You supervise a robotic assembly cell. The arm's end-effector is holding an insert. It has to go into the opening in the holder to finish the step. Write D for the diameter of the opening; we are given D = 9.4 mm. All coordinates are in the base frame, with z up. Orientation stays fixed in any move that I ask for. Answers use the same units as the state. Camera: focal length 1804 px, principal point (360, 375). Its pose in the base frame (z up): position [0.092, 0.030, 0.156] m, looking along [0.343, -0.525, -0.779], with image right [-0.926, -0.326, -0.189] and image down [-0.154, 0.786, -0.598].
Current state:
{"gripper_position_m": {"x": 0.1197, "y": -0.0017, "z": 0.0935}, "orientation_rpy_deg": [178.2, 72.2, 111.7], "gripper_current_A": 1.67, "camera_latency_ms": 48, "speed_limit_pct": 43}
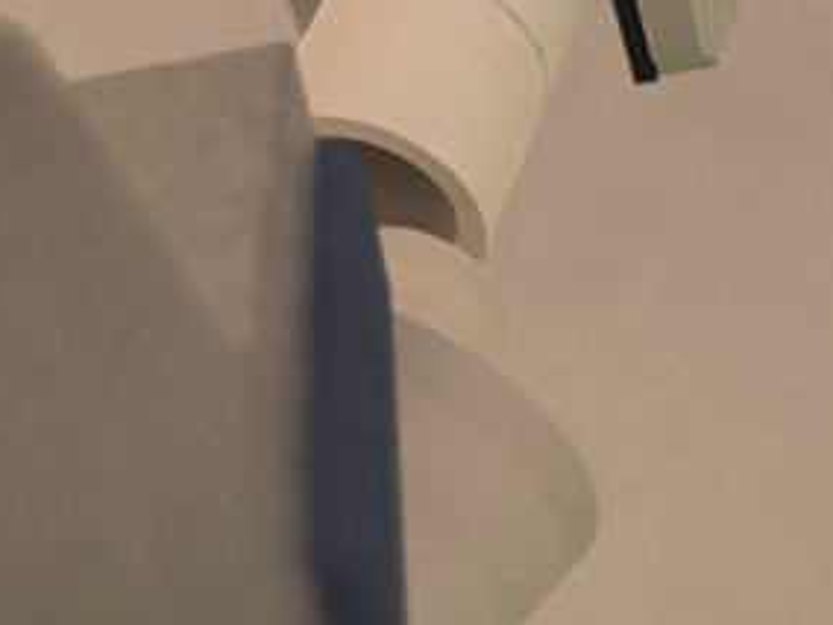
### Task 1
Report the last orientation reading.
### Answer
[178.2, 72.2, 111.7]
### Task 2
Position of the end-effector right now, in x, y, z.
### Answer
{"x": 0.1197, "y": -0.0017, "z": 0.0935}
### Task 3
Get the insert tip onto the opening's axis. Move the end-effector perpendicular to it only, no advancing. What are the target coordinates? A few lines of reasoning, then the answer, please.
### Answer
Now at {"x": 0.1197, "y": -0.0017, "z": 0.0935}
Move by {"x": 0.0047, "y": 0.0000, "z": -0.0011}
x: 0.1197 + 0.0047 = 0.1244
y: -0.0017 + 0.0000 = -0.0017
z: 0.0935 - 0.0011 = 0.0924
Answer: {"x": 0.1244, "y": -0.0017, "z": 0.0924}
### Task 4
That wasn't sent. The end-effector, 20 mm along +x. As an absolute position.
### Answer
{"x": 0.1397, "y": -0.0017, "z": 0.0935}
